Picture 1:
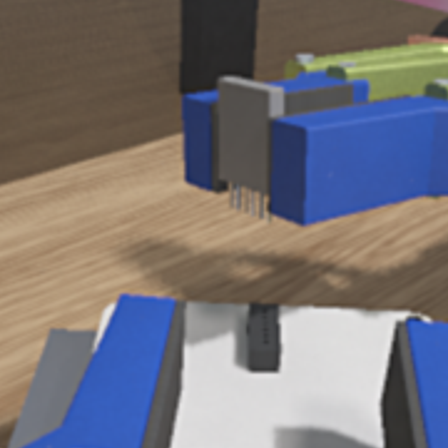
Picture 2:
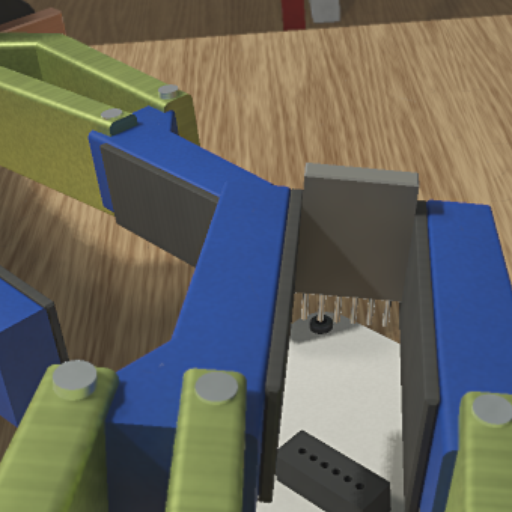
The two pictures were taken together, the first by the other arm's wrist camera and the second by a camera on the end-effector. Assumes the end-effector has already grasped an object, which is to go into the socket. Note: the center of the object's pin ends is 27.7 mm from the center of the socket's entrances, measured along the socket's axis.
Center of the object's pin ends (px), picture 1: (249, 214)
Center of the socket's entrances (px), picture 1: (264, 325)
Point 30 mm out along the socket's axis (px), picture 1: (274, 206)
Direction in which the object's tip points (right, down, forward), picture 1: [-0.02, 0.92, 0.40]
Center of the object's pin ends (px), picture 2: (344, 321)
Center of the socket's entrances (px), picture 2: (330, 467)
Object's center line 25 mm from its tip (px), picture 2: (360, 187)
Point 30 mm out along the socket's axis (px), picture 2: (320, 324)
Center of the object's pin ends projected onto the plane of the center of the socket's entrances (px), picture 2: (351, 451)
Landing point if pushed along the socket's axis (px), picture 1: (242, 324)
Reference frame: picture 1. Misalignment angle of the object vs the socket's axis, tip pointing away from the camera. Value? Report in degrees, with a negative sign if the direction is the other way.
-7
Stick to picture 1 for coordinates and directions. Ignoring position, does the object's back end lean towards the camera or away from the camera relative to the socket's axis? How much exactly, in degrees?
Away, 7°
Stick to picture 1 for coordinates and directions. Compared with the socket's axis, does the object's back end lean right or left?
Left
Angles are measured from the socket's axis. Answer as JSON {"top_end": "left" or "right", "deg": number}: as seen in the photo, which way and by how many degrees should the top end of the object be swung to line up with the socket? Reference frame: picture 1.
{"top_end": "right", "deg": 4}
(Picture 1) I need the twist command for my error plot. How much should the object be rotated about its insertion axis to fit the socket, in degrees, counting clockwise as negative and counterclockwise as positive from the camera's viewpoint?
-39°
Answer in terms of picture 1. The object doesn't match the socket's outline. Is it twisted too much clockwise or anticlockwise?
anticlockwise
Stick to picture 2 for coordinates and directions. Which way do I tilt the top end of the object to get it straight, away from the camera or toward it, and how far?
Away from the camera, 3 degrees
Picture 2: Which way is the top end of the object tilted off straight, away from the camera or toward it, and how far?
Toward the camera, 3 degrees
